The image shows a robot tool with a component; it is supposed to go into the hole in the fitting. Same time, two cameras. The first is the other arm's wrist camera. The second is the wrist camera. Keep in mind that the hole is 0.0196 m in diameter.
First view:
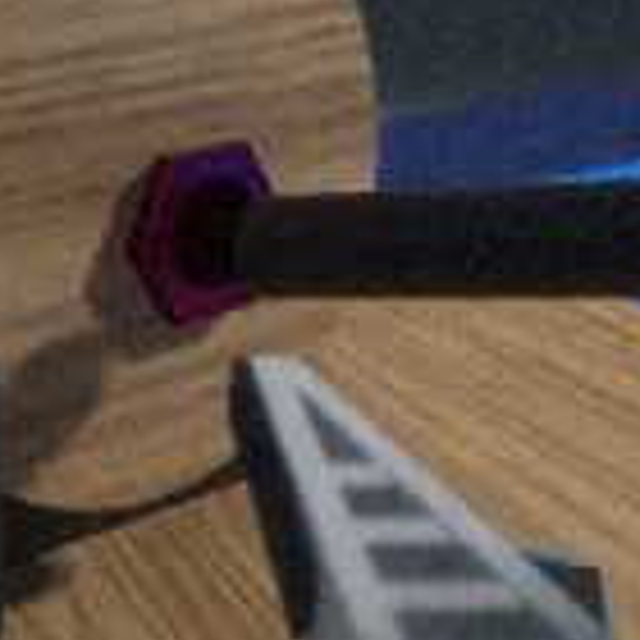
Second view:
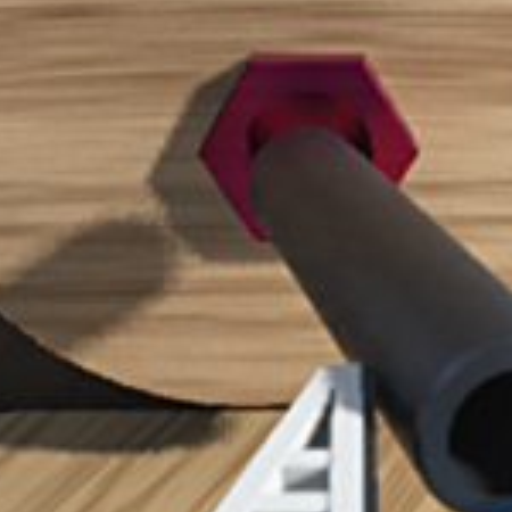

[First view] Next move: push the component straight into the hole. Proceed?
No. Tilt the component's tail end 10 degrees down in the image and 11 degrees toward the camera, pivoting on its tip. Then guide it straight in.
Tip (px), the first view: [264, 247]
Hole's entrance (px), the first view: [216, 234]
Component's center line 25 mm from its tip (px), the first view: [404, 244]
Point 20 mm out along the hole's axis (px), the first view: [302, 250]
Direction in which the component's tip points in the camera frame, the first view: [-0.72, -0.07, 0.69]
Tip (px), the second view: [305, 184]
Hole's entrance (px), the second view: [307, 154]
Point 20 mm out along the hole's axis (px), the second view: [302, 202]
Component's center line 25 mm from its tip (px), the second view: [346, 232]
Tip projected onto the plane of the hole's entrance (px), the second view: [308, 158]
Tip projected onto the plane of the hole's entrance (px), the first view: [217, 238]
